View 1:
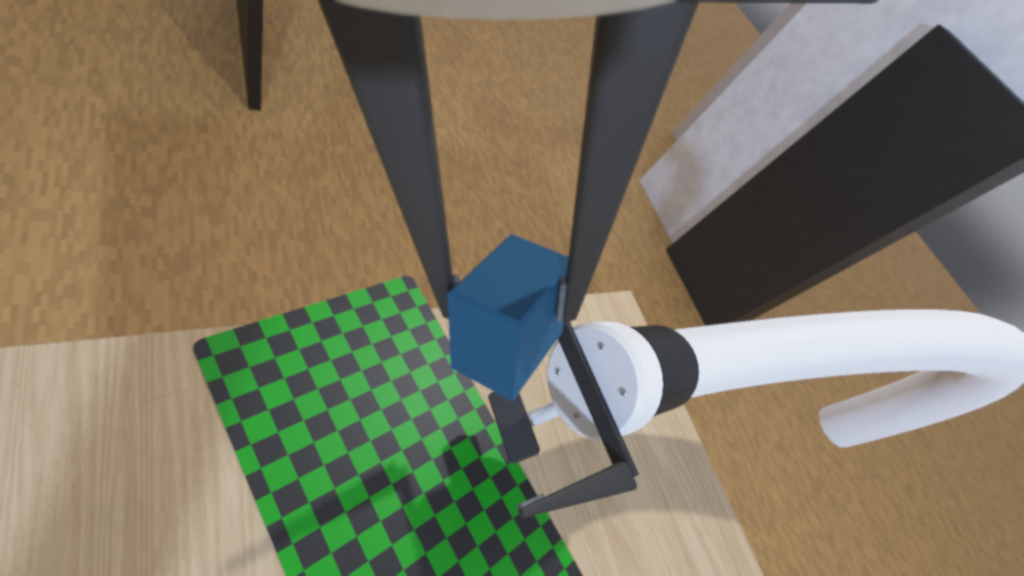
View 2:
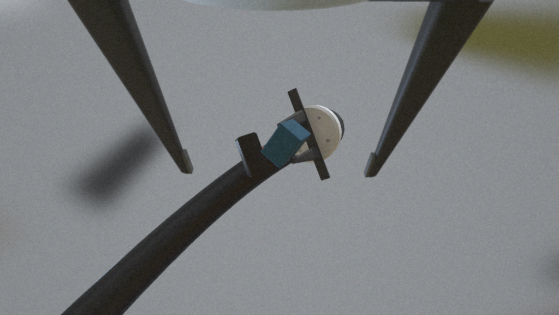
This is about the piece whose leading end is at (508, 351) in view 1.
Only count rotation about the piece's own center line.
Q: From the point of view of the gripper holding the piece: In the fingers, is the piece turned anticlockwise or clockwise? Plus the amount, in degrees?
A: Clockwise, 29 degrees
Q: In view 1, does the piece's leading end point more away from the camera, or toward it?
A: Away
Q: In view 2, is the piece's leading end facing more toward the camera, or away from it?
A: Toward
